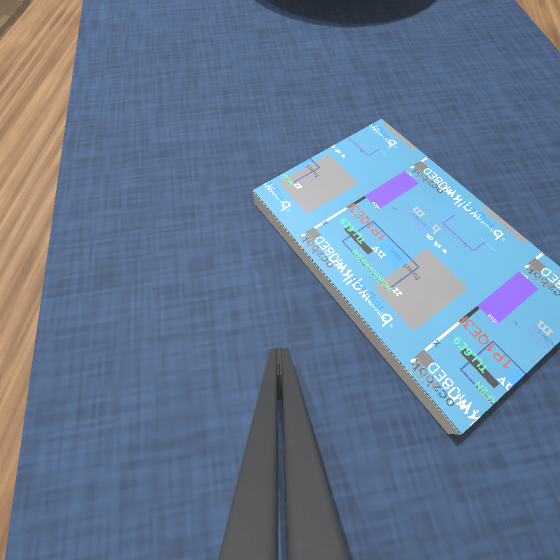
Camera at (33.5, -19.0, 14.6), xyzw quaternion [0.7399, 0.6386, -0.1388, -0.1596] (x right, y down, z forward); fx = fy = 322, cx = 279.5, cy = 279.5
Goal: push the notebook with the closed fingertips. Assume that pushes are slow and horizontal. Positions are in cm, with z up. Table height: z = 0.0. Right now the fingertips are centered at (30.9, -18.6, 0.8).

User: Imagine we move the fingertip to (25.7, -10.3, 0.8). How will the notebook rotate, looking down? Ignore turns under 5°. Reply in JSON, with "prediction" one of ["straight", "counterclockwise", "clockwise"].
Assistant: {"prediction": "straight"}

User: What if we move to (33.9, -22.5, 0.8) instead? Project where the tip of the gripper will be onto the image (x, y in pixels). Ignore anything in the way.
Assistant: (189, 453)

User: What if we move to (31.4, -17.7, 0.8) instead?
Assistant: (302, 367)

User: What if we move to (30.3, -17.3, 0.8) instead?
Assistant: (308, 340)
